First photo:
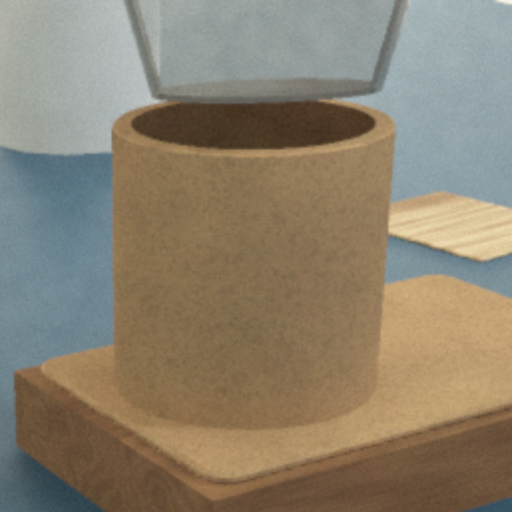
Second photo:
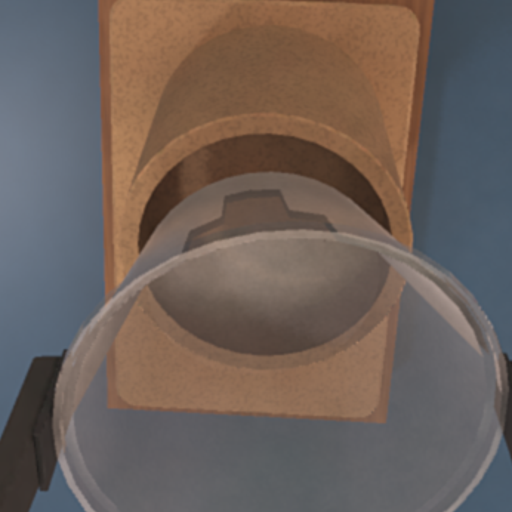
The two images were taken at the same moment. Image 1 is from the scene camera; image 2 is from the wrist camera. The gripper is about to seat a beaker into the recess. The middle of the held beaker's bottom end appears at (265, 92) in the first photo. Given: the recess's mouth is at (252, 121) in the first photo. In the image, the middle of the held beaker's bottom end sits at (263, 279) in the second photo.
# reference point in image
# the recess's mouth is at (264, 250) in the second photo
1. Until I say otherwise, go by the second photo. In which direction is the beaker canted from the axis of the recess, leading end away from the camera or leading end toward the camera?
Toward
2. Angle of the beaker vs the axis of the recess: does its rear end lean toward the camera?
No
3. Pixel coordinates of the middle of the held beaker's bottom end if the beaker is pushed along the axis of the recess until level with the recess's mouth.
(263, 263)
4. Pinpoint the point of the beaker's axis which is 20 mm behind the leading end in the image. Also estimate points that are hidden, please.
(274, 358)
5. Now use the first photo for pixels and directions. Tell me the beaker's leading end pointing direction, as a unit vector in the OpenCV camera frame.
[0.04, 0.94, 0.33]
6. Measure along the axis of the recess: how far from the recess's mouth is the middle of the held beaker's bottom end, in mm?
5 mm
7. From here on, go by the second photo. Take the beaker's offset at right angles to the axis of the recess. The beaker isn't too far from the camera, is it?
Yes, it is.
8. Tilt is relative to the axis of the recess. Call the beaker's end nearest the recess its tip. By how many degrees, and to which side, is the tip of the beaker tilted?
6° to the left
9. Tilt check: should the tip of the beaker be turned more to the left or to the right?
right
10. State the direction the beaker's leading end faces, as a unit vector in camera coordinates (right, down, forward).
[-0.07, -0.40, 0.91]
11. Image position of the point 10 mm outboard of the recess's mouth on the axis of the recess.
(263, 282)
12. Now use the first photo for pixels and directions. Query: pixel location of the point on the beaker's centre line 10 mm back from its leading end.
(266, 35)
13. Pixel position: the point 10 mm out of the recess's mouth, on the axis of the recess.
(254, 65)
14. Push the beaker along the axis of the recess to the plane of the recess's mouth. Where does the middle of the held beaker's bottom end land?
(264, 119)
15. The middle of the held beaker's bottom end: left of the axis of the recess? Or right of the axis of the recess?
Right
